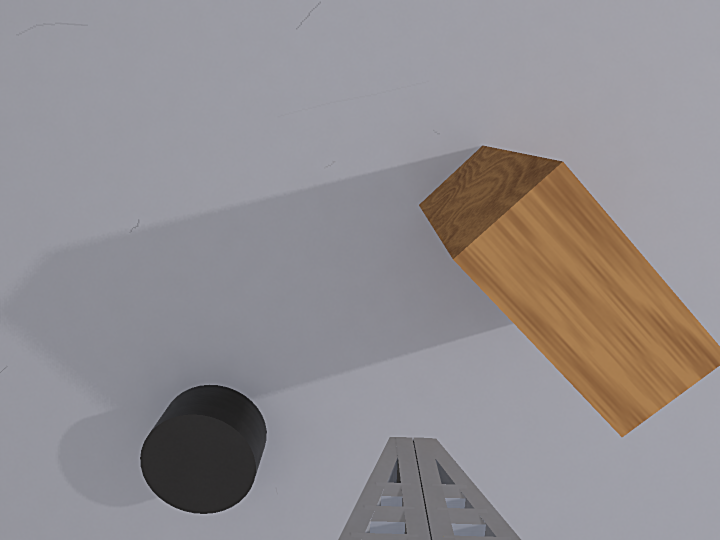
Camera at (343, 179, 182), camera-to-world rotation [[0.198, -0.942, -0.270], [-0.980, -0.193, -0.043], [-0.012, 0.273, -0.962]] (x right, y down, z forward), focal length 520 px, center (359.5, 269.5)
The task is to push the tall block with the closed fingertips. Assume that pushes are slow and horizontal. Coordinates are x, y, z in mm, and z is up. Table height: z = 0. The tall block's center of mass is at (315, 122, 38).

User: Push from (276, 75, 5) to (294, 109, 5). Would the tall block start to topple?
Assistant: No

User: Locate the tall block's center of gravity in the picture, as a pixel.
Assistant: (539, 264)
